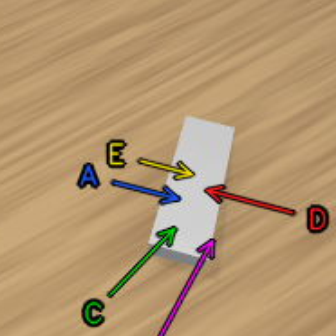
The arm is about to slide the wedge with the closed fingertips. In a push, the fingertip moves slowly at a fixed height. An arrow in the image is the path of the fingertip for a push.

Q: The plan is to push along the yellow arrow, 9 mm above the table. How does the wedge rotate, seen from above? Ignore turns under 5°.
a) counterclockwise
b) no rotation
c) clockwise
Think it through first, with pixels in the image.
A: The push goes from (140, 160) to (191, 174).
In the image, it goes mostly right.
The center of mass is at (190, 203).
The push's line passes above the center of mass.
Pushing right, above the center of mass, turns it clockwise.
Answer: c
